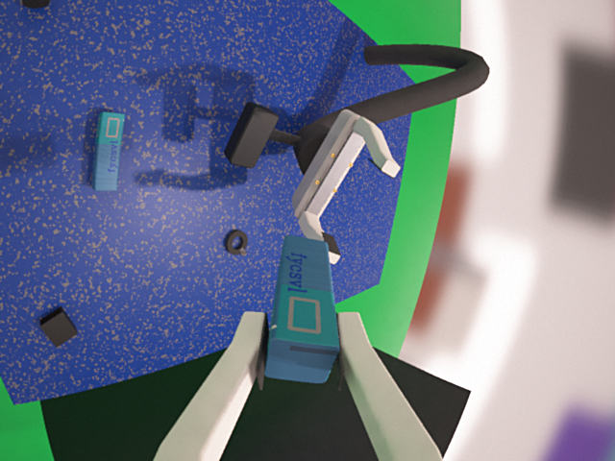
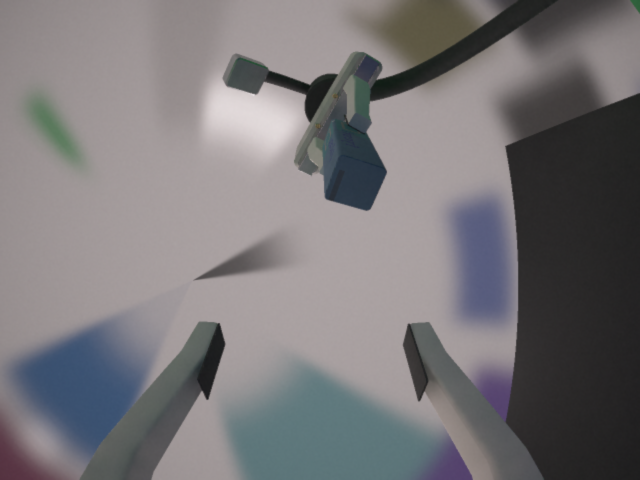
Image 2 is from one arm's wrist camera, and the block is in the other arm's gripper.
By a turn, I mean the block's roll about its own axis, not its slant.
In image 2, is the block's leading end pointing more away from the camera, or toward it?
toward

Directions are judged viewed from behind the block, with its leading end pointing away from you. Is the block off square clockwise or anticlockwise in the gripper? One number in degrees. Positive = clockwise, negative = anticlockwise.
11
